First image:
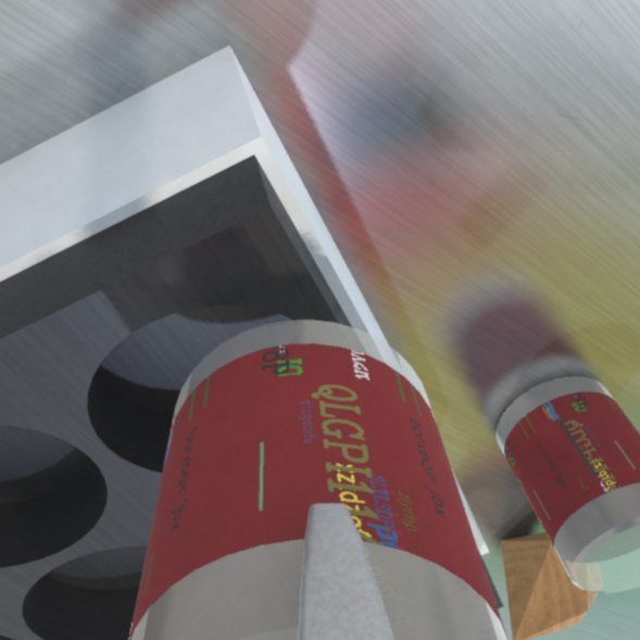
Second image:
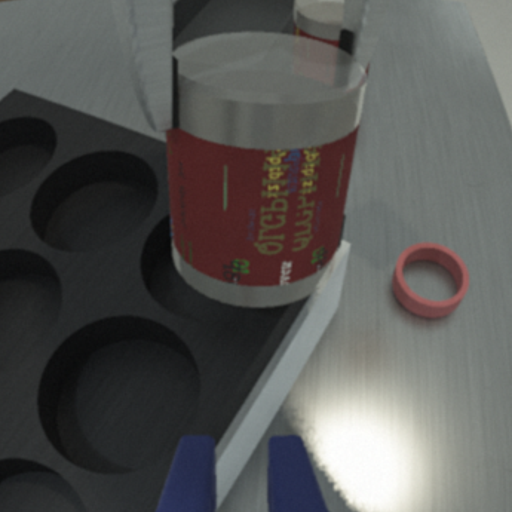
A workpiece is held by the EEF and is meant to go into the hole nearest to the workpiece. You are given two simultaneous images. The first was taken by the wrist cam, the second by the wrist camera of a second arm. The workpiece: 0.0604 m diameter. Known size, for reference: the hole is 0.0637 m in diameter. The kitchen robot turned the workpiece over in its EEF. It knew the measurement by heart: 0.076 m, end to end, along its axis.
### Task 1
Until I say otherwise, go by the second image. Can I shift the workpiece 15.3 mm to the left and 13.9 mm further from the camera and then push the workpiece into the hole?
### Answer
No. Tilt the workpiece's rear end 6° to the left and 14° nearer to the camera, pivoting on its leading end. Then make that move, and slide it straight in.
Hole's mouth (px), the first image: [213, 398]
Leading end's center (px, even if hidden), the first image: [301, 425]
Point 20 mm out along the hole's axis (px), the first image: [222, 463]
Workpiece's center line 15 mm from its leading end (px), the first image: [304, 471]
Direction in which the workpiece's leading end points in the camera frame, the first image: [0.00, -0.38, 0.92]
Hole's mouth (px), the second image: [215, 255]
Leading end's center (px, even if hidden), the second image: [254, 253]
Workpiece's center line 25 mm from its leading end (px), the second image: [257, 197]
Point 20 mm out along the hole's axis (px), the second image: [210, 225]
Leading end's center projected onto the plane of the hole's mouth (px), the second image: [255, 278]
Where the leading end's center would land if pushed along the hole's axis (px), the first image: [287, 370]
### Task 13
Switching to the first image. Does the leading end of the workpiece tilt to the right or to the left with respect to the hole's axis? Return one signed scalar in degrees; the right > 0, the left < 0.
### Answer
8
